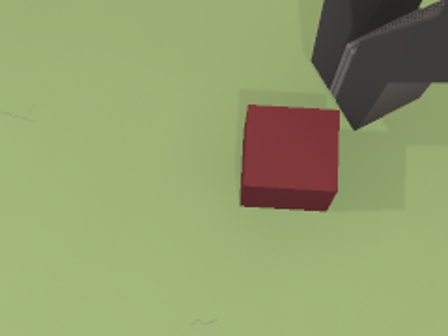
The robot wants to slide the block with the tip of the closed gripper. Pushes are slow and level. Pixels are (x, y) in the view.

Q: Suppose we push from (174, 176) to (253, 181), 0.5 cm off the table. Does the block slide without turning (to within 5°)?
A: No
